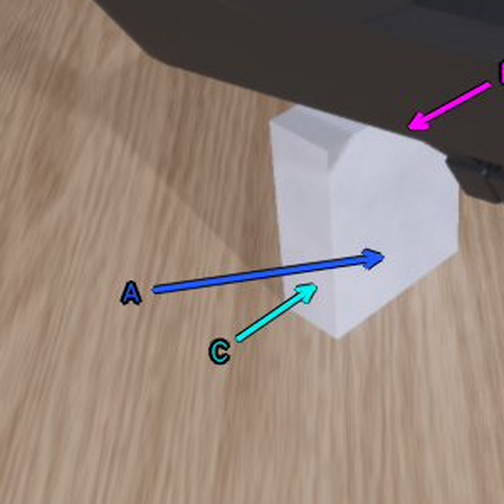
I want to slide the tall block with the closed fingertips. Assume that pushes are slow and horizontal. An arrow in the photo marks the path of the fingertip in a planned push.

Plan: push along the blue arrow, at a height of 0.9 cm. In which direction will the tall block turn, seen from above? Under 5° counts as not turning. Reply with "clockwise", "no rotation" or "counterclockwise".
counterclockwise
